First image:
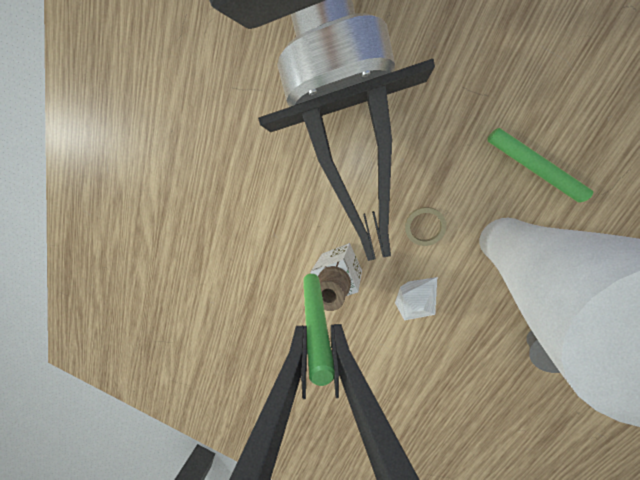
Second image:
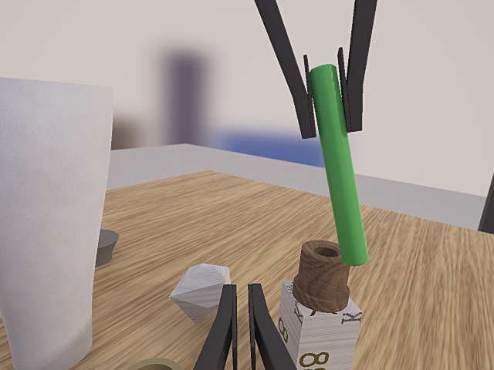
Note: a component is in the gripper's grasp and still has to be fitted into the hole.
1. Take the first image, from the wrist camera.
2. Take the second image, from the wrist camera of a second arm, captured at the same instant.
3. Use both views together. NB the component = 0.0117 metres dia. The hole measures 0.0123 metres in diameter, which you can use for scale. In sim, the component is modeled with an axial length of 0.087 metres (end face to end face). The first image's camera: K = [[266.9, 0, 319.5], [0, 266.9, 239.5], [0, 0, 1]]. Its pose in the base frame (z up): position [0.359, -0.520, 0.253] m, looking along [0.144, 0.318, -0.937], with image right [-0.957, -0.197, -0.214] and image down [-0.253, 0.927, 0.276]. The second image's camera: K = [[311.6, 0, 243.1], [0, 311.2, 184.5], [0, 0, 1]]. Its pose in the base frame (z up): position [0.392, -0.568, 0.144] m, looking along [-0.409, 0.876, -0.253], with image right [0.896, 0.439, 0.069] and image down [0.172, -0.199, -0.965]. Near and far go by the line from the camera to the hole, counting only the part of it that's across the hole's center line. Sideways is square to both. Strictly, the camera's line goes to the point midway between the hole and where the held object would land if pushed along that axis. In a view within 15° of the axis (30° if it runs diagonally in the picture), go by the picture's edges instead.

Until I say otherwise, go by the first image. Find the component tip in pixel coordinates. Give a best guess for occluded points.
[311, 279]
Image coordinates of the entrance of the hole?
[328, 296]
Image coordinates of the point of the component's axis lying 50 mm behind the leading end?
[316, 322]
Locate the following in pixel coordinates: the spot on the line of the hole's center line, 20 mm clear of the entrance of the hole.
[322, 310]
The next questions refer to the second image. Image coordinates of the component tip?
[355, 262]
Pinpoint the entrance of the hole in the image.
[326, 250]
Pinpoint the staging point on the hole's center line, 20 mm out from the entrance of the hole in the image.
[331, 213]
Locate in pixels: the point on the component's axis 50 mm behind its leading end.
[336, 153]
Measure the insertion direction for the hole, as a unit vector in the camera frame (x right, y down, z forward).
[-0.07, 0.96, 0.25]
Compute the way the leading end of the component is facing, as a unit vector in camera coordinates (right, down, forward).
[0.20, 0.97, 0.10]
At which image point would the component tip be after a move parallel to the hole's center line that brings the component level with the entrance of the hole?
[354, 268]
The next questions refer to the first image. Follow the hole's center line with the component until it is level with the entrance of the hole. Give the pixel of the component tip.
[312, 277]
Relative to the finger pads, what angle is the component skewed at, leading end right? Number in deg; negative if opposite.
-4
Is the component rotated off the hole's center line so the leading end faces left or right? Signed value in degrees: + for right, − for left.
-18
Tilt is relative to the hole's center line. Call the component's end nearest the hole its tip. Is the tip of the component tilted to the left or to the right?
The tip is tilted to the left.
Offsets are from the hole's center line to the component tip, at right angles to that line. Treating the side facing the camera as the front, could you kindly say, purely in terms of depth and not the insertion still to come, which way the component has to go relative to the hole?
Toward the back
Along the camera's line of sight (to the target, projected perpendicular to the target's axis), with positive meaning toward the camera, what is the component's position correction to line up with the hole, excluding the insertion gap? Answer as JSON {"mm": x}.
{"mm": -8}
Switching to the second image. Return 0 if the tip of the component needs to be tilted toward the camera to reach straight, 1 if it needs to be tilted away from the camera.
1
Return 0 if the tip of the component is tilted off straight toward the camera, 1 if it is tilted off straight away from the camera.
0
